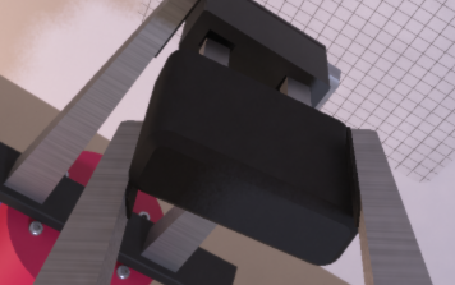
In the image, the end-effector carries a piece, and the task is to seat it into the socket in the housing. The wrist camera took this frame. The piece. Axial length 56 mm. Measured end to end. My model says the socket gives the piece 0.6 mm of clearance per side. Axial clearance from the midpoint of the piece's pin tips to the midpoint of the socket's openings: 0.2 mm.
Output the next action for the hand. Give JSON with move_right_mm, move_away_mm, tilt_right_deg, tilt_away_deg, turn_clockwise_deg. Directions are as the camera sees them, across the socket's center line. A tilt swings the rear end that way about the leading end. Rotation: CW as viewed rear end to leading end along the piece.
{"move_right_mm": -0.1, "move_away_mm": 0.1, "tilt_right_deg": 0, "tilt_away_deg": 0, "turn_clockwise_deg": 6}
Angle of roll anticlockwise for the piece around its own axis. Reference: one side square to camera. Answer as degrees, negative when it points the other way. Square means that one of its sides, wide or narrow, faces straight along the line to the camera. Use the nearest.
-24
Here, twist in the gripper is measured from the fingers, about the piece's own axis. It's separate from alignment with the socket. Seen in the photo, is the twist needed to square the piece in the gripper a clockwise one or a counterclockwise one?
It's a counterclockwise twist.
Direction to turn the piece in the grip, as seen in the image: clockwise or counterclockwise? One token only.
counterclockwise
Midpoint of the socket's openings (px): [255, 68]
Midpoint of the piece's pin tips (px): [255, 68]
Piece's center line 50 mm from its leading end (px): [247, 189]
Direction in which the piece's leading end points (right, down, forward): [0.02, -0.49, 0.87]
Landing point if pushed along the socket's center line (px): [255, 67]
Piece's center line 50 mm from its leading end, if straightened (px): [246, 188]
